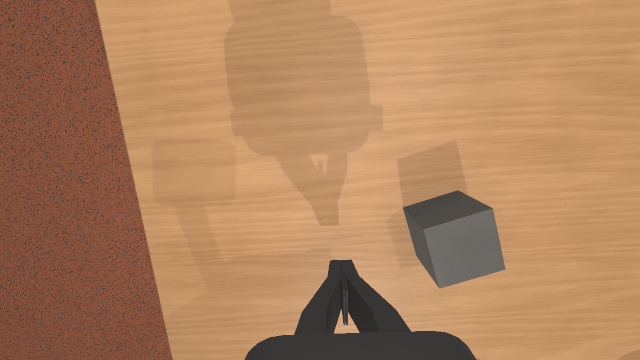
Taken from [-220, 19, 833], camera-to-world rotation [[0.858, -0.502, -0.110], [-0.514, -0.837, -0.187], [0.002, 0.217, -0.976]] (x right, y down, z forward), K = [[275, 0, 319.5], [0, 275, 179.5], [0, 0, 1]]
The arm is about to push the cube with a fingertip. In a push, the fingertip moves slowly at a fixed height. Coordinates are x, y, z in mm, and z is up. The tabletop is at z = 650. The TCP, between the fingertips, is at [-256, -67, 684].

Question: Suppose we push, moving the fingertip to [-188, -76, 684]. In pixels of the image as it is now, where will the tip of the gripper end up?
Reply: [450, 232]

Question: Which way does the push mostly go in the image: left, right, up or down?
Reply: right

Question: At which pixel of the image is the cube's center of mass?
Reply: [449, 235]

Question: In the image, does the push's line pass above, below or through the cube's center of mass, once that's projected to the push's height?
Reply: Above it

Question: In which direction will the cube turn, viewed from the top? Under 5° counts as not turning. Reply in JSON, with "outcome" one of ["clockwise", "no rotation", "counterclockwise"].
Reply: {"outcome": "clockwise"}

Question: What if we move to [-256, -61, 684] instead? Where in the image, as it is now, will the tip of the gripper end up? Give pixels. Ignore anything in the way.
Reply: [336, 267]

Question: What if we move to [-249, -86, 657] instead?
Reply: [360, 270]
